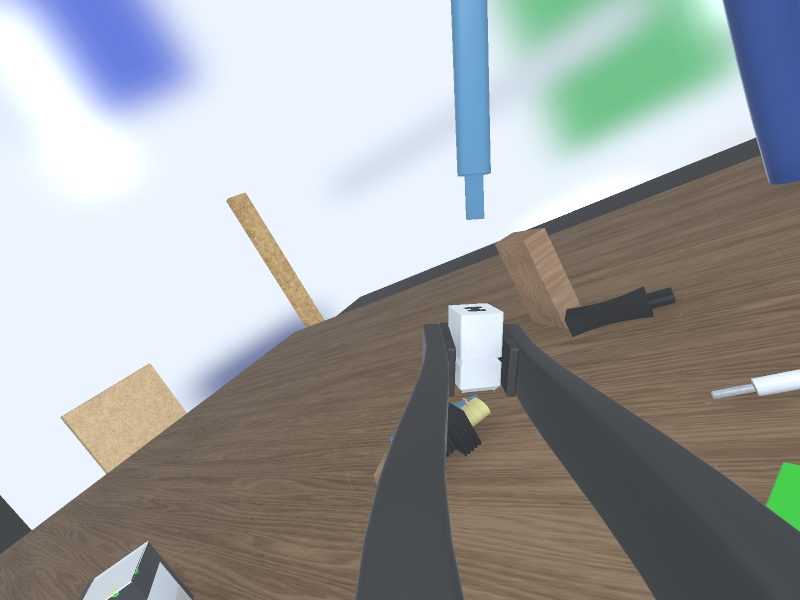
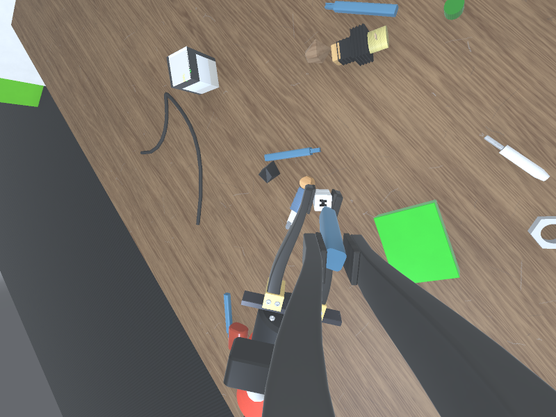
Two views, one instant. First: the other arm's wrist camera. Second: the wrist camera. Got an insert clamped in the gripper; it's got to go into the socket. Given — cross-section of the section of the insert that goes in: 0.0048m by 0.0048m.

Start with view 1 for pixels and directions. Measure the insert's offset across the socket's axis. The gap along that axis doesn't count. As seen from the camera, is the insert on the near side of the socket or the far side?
far
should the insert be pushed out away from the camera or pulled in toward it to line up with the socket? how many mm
pulled in toward the camera, 1.7 mm
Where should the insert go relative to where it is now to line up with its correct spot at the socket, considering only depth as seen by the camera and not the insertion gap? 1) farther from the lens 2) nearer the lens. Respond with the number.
2
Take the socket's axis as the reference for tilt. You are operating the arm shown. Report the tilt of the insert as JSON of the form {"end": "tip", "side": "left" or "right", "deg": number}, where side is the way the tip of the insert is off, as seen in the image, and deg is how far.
{"end": "tip", "side": "right", "deg": 3}
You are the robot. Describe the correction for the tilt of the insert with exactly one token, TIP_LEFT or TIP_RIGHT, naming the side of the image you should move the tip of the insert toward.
TIP_LEFT
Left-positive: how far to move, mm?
-0.6 mm
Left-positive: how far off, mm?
0.6 mm
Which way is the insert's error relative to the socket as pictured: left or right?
Left
